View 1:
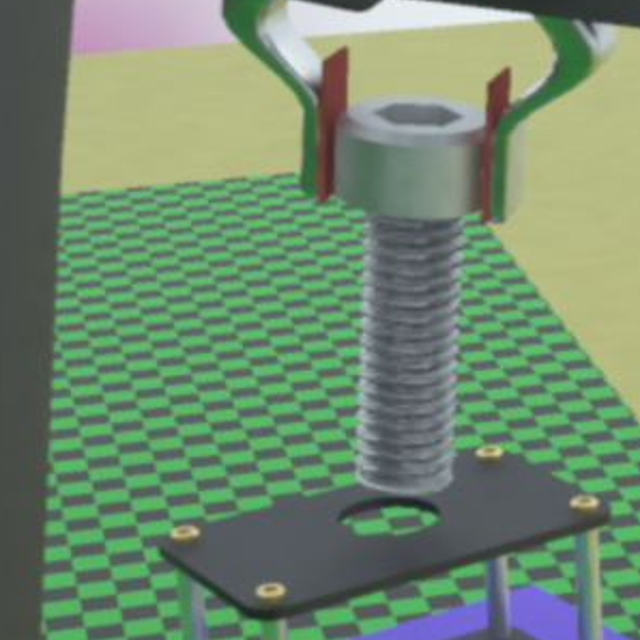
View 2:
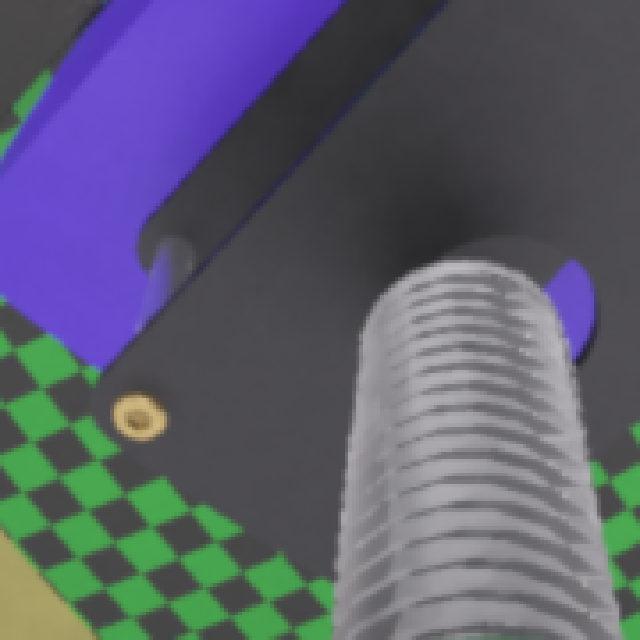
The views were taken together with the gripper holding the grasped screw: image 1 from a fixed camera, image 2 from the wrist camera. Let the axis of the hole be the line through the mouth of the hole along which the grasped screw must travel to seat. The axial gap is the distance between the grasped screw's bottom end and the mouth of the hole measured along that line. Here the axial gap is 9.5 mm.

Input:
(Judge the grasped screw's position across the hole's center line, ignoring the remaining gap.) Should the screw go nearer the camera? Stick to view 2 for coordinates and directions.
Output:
No
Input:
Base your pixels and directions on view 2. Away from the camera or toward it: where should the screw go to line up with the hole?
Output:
Away from it
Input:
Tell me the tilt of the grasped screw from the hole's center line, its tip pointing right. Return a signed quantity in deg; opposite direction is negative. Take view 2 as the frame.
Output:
6
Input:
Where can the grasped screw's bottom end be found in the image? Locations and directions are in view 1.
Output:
(403, 479)
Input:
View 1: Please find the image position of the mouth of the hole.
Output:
(388, 515)
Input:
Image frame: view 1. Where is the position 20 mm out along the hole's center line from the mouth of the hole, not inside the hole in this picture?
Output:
(382, 423)
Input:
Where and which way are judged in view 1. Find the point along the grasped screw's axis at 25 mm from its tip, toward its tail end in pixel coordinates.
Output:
(408, 362)
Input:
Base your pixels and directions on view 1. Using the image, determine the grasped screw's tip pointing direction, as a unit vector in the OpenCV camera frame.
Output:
[-0.08, 0.93, 0.37]
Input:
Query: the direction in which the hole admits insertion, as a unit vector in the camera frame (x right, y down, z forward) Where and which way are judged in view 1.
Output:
[0.02, 0.93, 0.36]
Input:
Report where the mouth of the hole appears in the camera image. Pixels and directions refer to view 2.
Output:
(501, 324)
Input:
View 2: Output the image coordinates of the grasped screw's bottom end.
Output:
(465, 344)
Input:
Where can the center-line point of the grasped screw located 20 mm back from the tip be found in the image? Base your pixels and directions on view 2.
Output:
(469, 458)
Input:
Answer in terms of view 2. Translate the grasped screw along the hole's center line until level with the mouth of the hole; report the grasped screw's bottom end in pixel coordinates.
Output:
(454, 300)
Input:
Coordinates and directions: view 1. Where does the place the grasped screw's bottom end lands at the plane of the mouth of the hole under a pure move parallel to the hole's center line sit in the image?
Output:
(406, 522)
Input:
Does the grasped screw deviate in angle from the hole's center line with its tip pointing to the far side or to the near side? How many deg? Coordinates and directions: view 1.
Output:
far side, 2 deg
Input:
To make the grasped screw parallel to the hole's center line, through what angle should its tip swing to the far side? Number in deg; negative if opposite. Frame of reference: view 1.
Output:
-2
